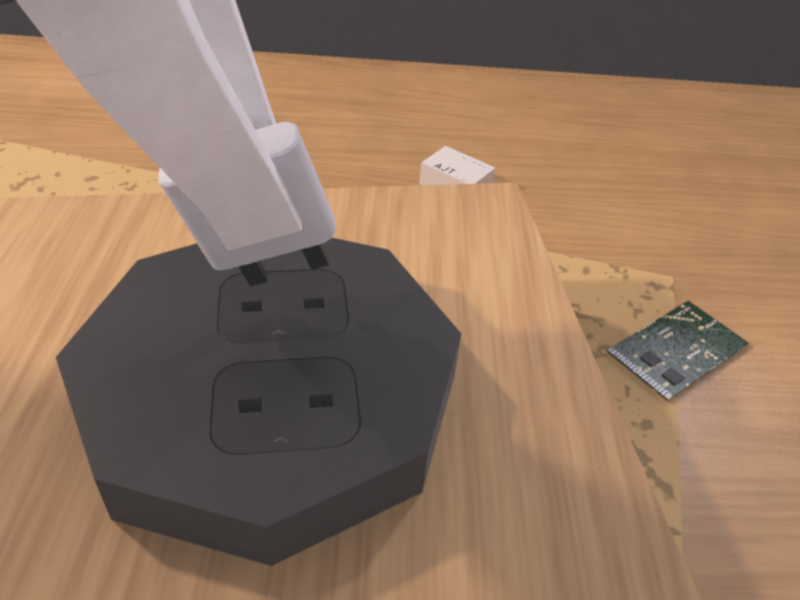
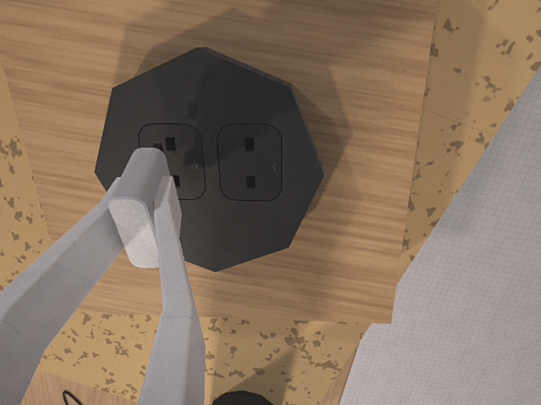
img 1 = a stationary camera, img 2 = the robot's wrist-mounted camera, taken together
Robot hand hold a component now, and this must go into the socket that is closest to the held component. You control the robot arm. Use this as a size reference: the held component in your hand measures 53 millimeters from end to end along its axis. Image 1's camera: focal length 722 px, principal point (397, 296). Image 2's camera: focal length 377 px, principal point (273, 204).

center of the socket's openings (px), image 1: (283, 304)
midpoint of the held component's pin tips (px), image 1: (289, 272)
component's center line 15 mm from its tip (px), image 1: (274, 242)
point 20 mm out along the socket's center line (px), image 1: (280, 261)
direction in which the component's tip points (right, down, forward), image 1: [0.23, 0.63, 0.74]
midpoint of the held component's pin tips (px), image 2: (163, 165)
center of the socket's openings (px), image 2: (172, 163)
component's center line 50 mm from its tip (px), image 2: (139, 231)
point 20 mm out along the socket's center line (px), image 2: (160, 174)
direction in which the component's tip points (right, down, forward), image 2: [-0.01, -0.65, 0.76]
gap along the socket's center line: 14.6 mm
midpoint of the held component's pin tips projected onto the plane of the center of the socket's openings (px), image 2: (172, 158)
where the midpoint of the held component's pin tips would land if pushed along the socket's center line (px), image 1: (291, 303)

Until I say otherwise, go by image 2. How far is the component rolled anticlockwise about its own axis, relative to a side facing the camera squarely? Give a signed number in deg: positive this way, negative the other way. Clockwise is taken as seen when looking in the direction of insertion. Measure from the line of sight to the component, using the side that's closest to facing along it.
27

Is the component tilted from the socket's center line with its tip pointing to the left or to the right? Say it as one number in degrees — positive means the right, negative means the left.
-4

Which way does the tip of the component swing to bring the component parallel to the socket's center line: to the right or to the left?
right

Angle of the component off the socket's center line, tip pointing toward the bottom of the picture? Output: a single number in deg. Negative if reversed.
-17

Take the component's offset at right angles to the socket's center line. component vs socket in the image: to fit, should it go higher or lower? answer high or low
low

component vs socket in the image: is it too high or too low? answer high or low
high
